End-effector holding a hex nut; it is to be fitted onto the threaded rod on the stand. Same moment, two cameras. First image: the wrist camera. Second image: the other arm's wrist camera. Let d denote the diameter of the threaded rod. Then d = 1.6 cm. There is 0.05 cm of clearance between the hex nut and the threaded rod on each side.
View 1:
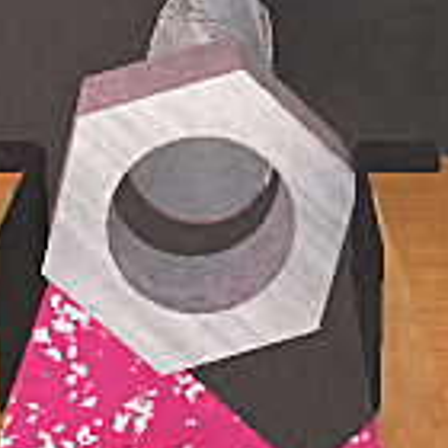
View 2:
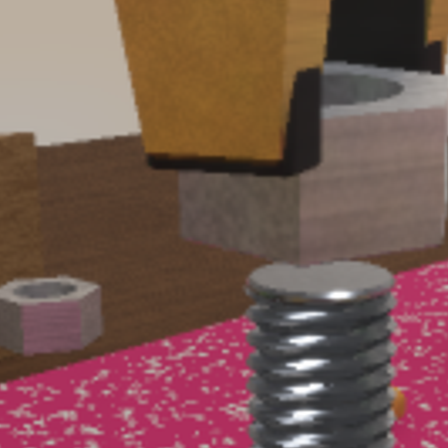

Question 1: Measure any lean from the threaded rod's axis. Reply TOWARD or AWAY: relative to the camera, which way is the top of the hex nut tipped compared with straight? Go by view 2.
TOWARD
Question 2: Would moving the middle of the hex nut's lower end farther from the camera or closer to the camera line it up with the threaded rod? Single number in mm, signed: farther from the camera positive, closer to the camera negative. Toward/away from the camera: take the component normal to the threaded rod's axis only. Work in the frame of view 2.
-0.4
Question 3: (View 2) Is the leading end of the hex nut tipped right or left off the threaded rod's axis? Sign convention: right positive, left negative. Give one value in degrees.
0
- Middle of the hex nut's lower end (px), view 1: [194, 176]
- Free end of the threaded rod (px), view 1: [199, 155]
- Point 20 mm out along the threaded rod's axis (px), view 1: [190, 231]
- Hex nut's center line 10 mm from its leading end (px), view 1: [199, 212]
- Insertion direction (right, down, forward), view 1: [0.00, -0.25, 0.97]
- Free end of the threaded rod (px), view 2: [321, 275]
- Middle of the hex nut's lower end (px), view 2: [319, 221]
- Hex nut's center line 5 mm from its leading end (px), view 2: [318, 173]
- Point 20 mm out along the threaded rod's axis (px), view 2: [320, 78]
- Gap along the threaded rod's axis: 5.6 mm
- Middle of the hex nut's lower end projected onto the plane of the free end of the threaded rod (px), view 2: [319, 274]
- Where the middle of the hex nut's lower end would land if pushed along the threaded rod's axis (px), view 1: [196, 157]
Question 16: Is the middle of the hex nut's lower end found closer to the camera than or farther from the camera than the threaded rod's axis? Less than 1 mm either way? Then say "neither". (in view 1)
neither
